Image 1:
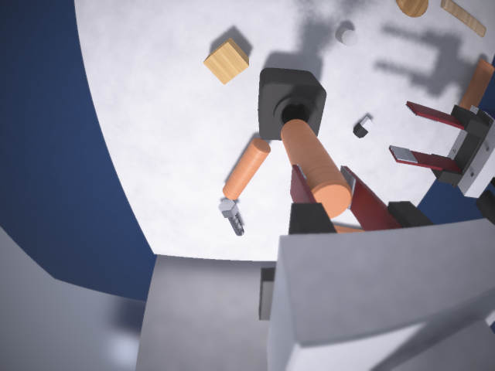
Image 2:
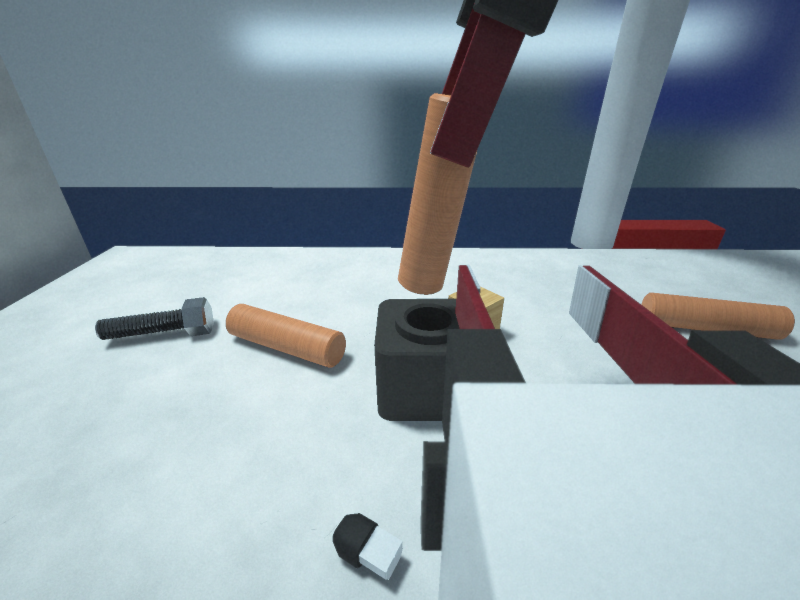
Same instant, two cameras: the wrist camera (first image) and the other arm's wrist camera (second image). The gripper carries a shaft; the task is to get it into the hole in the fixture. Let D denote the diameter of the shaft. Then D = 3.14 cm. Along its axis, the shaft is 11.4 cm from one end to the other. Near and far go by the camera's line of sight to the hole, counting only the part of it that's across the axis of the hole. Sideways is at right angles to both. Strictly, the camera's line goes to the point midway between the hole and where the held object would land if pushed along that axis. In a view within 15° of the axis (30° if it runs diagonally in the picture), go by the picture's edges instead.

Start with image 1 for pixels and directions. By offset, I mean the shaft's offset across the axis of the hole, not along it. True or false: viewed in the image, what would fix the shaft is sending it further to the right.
True
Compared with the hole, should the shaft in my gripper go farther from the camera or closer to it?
It should go closer to the camera.
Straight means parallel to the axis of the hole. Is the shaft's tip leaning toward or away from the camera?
It's leaning away from the camera.
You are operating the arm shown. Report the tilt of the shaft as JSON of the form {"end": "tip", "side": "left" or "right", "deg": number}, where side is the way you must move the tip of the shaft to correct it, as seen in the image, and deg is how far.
{"end": "tip", "side": "right", "deg": 5}
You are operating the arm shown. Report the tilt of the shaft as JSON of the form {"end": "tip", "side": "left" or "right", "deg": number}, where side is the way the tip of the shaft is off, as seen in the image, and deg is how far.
{"end": "tip", "side": "left", "deg": 5}
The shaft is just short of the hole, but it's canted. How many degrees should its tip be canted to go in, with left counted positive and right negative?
-5°
